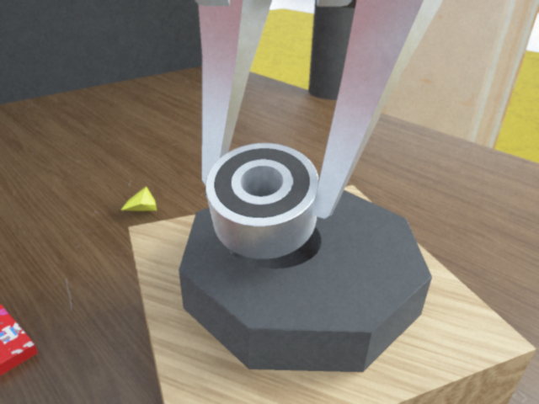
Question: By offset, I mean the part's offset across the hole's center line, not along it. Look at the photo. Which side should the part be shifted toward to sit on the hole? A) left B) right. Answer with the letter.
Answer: B
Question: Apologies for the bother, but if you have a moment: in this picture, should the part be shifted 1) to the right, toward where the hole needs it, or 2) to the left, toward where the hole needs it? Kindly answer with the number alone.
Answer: 1
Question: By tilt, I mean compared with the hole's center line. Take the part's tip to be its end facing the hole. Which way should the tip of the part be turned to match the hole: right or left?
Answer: Left
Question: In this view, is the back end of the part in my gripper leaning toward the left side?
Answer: Yes
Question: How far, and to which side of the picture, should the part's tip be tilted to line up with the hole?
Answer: 3° to the left
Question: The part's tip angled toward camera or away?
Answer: away
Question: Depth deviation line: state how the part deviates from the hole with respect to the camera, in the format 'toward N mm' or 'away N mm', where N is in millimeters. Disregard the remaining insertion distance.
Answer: toward 9.7 mm
